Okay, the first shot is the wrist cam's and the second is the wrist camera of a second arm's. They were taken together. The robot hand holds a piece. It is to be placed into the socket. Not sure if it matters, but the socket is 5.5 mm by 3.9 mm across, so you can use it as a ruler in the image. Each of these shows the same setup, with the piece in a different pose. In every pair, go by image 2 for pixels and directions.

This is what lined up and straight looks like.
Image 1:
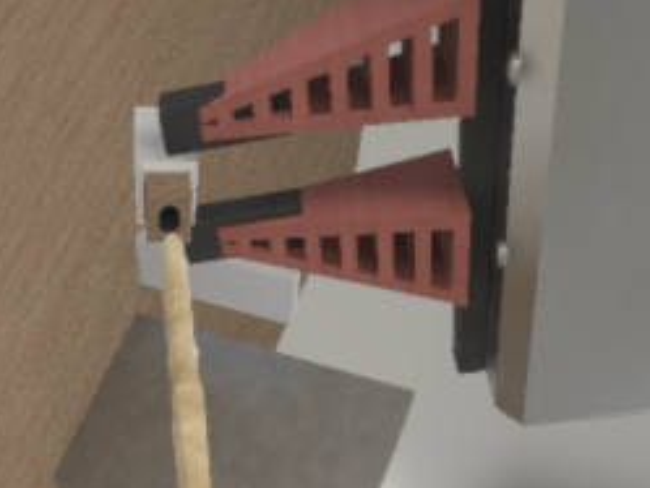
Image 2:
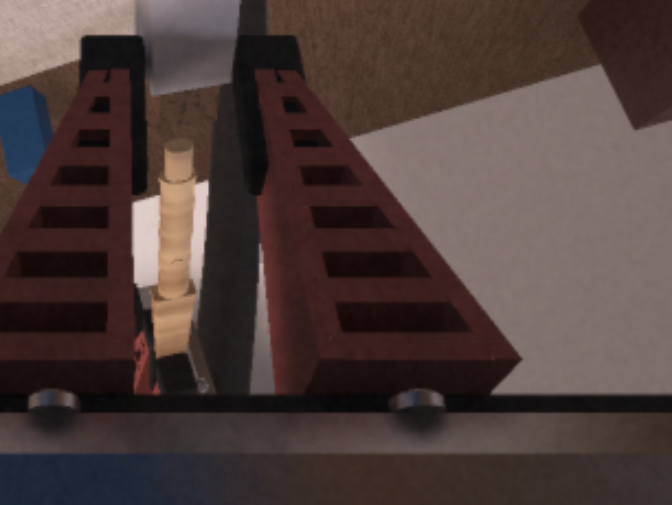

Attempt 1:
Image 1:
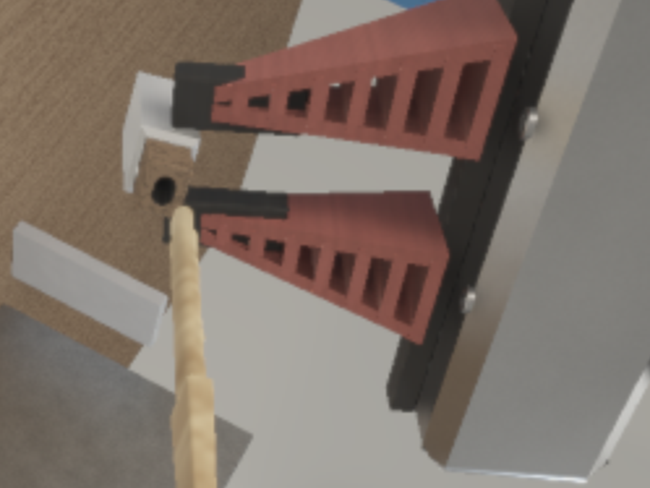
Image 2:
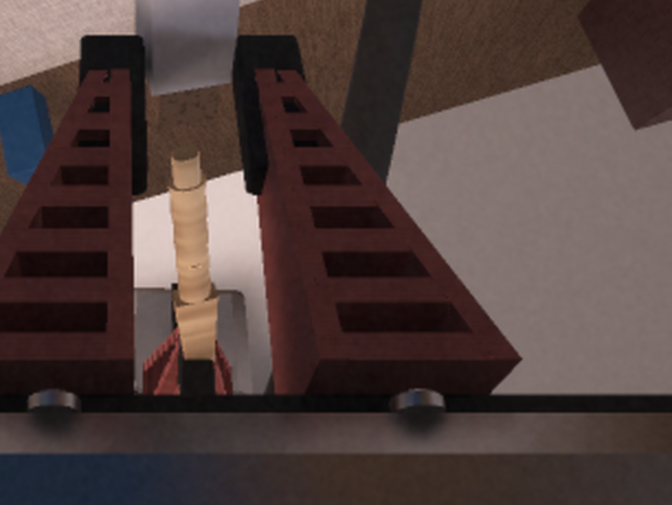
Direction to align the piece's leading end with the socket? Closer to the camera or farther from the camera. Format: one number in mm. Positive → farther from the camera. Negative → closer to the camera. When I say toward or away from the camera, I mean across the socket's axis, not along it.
2.8
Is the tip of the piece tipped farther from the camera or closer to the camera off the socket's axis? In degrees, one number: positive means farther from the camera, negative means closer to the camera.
-2
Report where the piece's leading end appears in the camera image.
(185, 153)

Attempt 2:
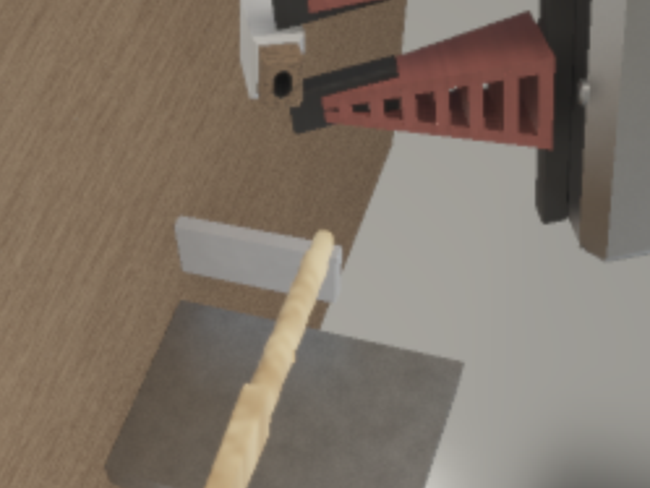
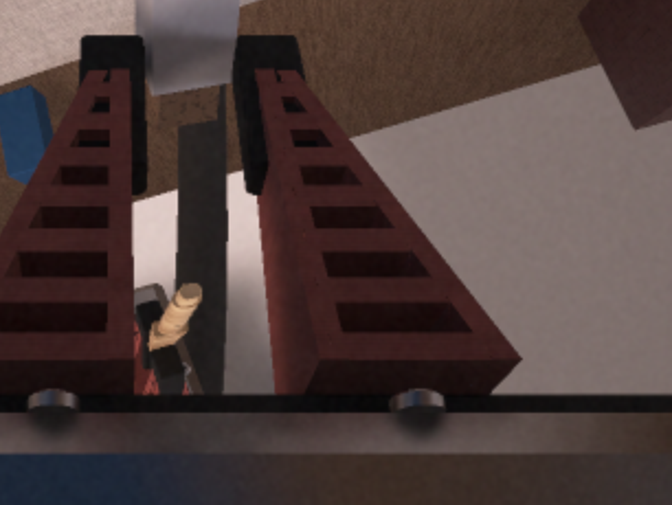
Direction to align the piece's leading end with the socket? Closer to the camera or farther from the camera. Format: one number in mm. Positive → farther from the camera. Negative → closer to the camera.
-1.2
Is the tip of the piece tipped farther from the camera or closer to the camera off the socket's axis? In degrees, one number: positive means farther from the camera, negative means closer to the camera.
-20
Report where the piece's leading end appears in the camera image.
(190, 291)

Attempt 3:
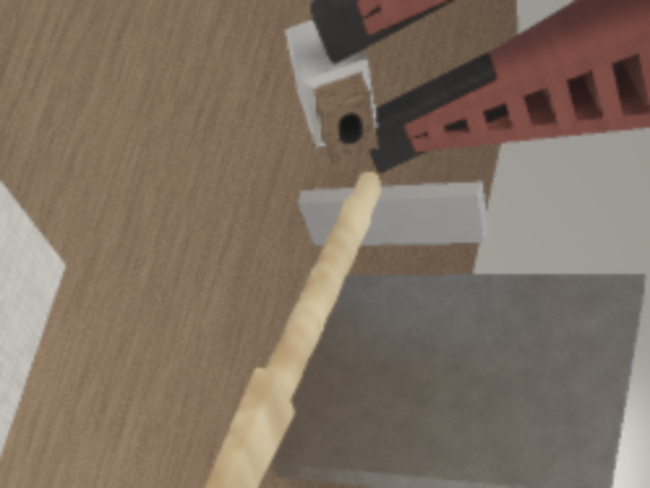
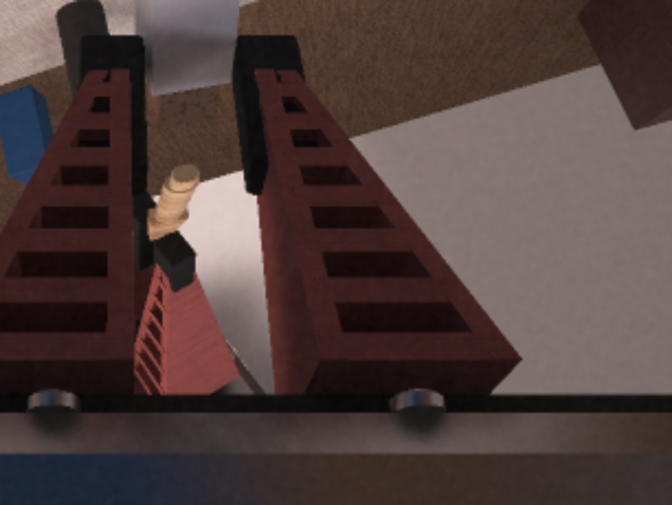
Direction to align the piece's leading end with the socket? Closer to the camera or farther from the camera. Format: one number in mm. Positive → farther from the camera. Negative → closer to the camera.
-0.4
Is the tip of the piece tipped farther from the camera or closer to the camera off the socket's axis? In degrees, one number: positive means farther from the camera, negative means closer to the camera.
-28
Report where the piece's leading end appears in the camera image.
(185, 173)

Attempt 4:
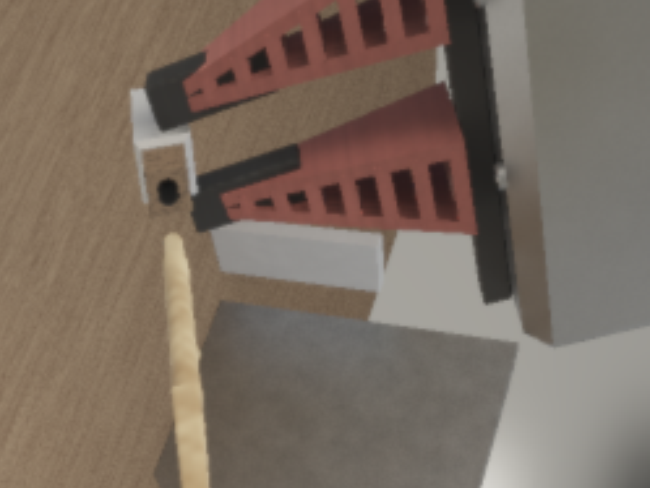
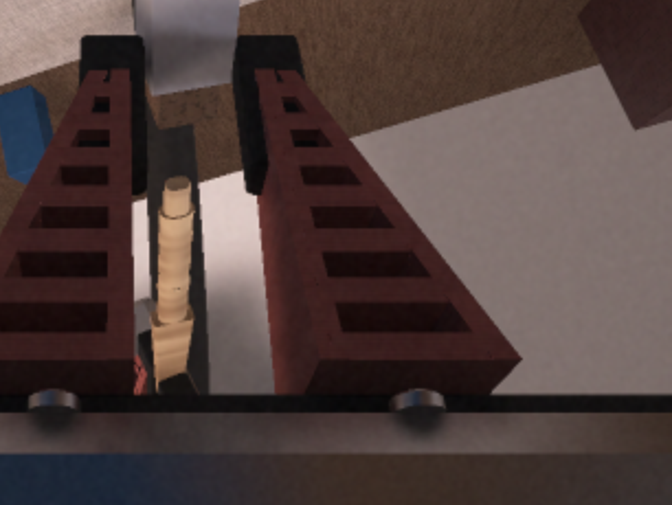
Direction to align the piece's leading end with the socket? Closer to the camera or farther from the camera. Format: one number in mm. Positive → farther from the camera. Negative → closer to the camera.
0.0
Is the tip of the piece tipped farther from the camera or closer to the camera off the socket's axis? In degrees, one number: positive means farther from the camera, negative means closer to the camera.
0
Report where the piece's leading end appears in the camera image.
(177, 183)
